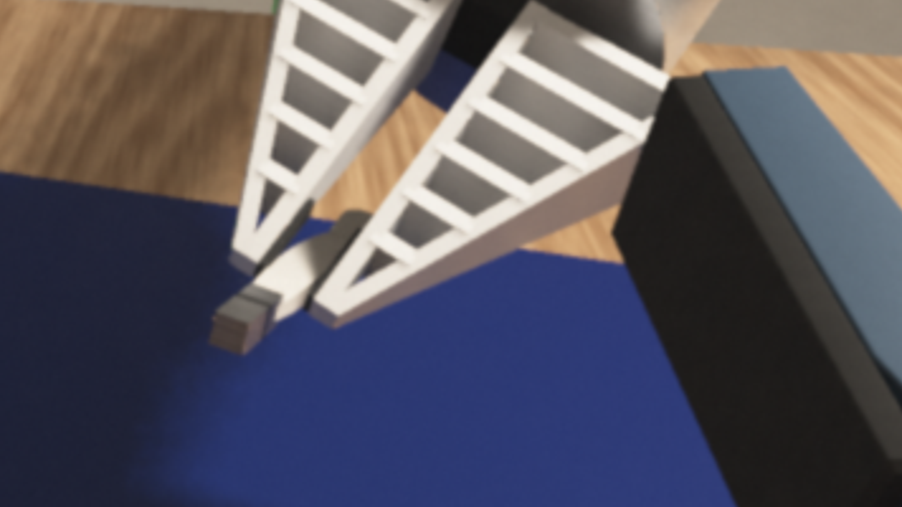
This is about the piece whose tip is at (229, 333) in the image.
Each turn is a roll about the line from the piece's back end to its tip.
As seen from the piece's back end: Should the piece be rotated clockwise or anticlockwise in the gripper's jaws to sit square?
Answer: anticlockwise
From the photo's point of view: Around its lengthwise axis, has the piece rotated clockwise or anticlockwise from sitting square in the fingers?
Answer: anticlockwise
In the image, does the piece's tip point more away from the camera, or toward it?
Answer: toward
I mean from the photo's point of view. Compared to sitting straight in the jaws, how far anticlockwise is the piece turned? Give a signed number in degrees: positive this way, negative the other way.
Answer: 15
